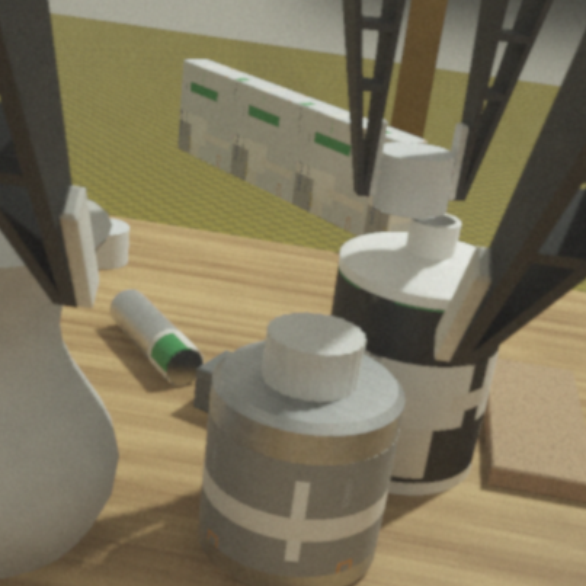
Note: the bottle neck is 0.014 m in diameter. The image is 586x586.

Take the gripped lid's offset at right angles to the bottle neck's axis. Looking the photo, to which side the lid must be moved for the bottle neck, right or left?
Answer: Right
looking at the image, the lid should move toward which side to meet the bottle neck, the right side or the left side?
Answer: the right side
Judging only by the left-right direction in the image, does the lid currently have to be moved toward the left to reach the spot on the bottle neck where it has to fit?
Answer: No
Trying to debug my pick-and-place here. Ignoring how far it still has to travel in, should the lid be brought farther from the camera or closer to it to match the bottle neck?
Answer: Farther
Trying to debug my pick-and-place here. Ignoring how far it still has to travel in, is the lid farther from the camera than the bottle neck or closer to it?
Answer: Closer
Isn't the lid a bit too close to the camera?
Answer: Yes
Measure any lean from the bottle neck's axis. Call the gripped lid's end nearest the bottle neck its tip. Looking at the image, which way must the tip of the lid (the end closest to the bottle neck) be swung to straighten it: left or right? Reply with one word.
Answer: left
